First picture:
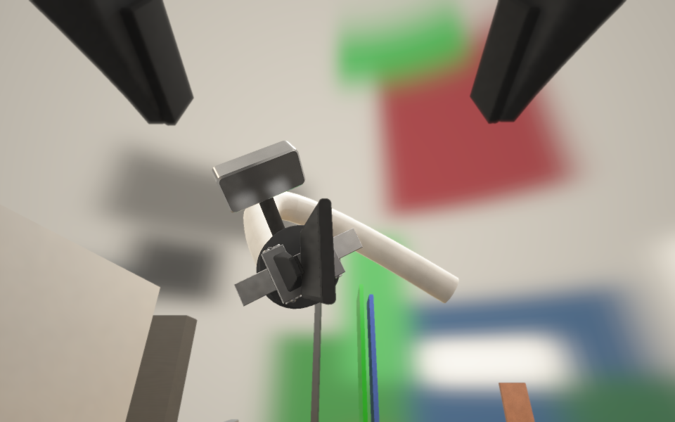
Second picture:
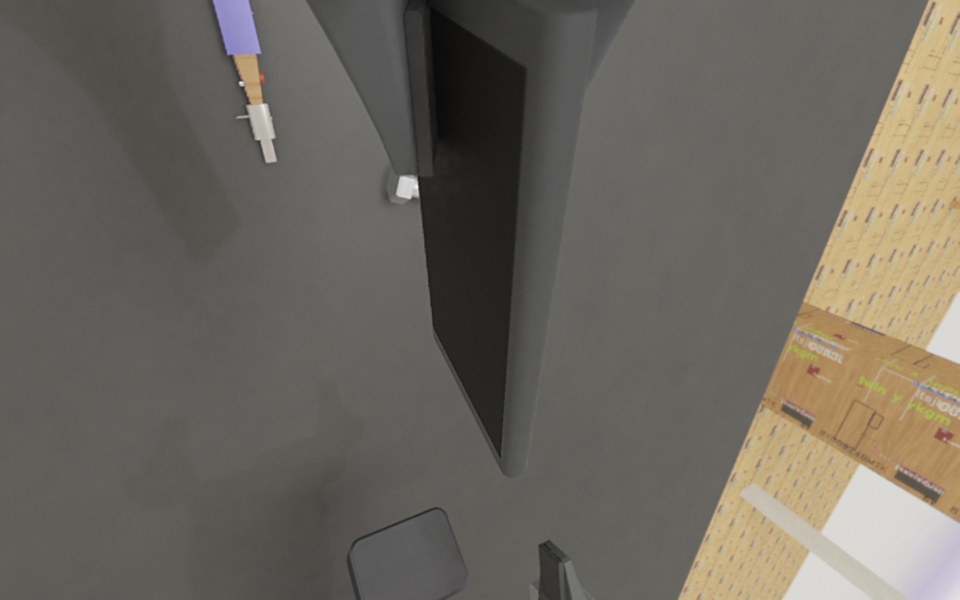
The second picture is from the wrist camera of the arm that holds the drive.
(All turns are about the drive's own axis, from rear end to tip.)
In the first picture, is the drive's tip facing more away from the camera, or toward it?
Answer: toward

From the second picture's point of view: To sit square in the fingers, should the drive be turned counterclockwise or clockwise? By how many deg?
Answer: 23° clockwise

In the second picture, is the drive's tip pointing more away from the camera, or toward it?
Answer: away
